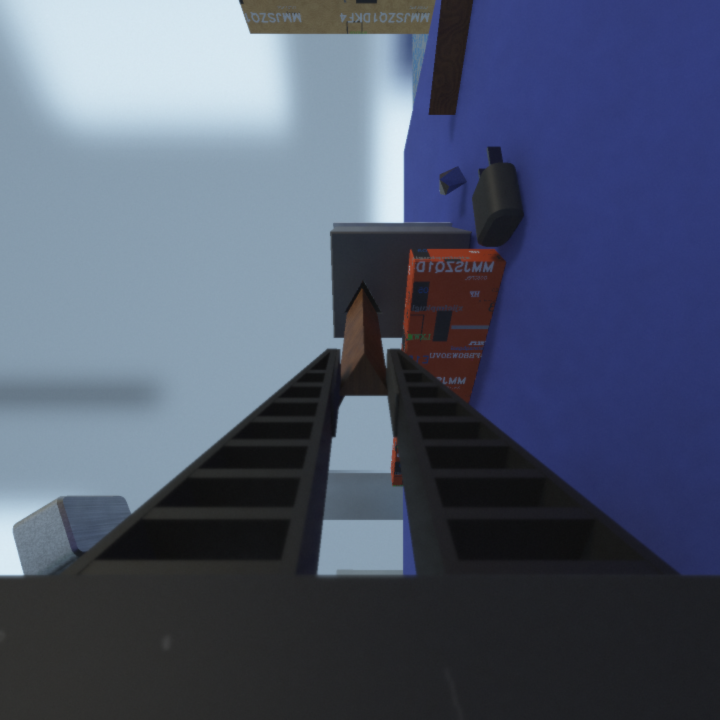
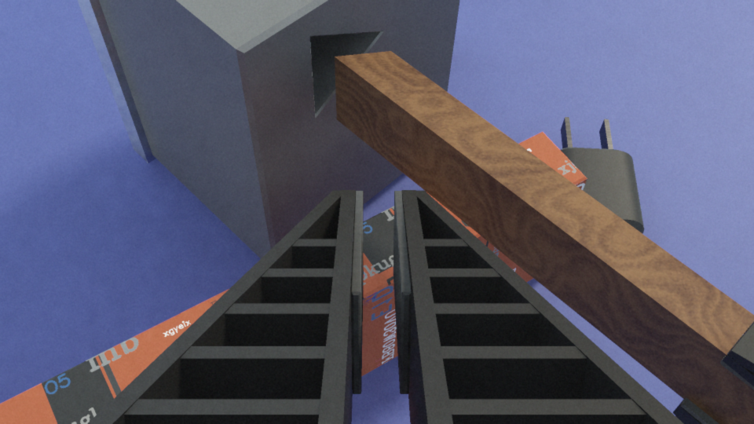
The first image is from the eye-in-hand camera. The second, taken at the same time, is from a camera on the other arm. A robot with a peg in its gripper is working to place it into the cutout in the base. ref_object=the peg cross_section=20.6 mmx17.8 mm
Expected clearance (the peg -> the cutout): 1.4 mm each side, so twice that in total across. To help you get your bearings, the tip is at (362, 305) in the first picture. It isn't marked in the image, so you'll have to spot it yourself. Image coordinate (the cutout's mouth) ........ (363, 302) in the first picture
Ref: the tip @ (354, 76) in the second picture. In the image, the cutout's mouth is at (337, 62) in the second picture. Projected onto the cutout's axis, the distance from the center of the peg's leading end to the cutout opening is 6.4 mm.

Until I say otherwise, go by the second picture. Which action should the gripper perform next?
It's lined up and straight, so push it straight in.
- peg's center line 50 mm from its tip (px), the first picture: (362, 330)
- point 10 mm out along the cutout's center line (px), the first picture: (363, 306)
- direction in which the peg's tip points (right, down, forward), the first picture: [0.00, -0.41, 0.91]
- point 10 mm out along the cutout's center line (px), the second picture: (367, 85)
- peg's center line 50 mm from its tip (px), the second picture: (523, 205)
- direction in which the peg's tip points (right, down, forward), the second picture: [-0.70, -0.60, 0.39]
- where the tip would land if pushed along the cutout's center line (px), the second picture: (335, 61)
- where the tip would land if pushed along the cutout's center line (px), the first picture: (362, 303)
